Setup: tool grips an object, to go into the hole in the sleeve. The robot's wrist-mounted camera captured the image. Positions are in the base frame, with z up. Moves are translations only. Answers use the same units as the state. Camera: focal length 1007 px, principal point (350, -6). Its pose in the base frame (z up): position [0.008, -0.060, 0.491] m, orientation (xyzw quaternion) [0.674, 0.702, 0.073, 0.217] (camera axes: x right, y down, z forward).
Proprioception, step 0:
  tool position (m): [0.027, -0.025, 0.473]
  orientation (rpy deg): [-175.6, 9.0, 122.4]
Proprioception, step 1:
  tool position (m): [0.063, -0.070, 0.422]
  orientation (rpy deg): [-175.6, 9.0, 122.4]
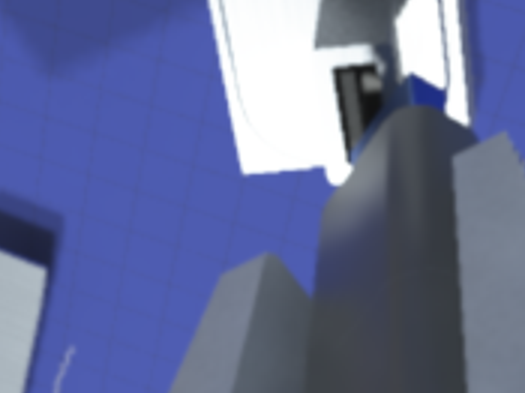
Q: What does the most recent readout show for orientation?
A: [-175.6, 9.0, 122.4]
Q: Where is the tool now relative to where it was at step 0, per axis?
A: [0.036, -0.045, -0.051]
